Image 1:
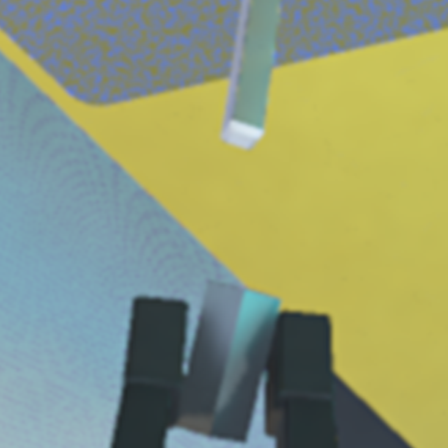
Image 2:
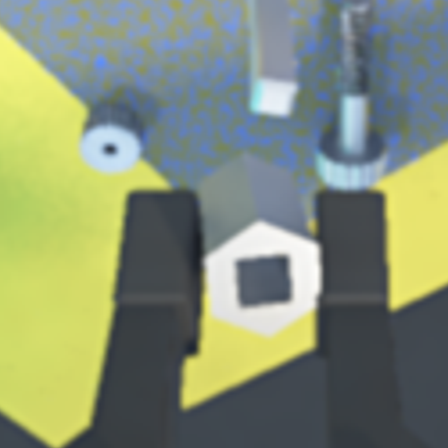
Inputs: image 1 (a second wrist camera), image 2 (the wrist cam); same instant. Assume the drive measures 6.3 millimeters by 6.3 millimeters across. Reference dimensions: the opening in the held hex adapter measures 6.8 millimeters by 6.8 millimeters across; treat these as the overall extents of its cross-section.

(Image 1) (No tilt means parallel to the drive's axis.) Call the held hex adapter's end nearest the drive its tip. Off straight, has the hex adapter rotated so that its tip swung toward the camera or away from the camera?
Toward the camera

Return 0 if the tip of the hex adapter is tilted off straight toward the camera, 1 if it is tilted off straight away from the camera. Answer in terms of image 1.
0

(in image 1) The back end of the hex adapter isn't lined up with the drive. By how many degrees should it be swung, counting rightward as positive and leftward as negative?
+5.9°

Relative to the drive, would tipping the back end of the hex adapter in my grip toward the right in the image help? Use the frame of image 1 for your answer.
Yes

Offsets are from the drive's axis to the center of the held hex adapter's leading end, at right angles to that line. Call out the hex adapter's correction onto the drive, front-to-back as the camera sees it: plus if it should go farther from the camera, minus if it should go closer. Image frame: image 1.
-3.6 mm

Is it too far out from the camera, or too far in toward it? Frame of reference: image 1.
Too far out from the camera, 3.6 mm.

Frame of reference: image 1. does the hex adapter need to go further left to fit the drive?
yes

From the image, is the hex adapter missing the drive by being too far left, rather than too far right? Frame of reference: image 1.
No

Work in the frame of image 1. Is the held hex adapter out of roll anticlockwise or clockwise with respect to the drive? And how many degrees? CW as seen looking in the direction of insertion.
15.0° anticlockwise
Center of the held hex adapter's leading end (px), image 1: (244, 290)
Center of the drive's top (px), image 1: (241, 139)
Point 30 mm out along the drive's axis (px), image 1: (219, 289)
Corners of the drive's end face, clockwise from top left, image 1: (232, 128), (259, 137), (249, 151), (223, 142)
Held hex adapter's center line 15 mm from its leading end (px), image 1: (223, 374)
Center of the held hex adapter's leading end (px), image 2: (247, 201)
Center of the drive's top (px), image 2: (274, 102)
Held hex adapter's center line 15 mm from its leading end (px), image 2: (256, 245)
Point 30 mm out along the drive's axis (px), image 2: (280, 227)
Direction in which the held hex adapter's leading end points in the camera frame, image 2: [-0.15, -0.36, 0.92]
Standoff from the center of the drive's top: 28.0 mm
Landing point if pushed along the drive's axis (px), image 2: (245, 86)
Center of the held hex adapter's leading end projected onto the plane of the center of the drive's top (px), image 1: (262, 153)
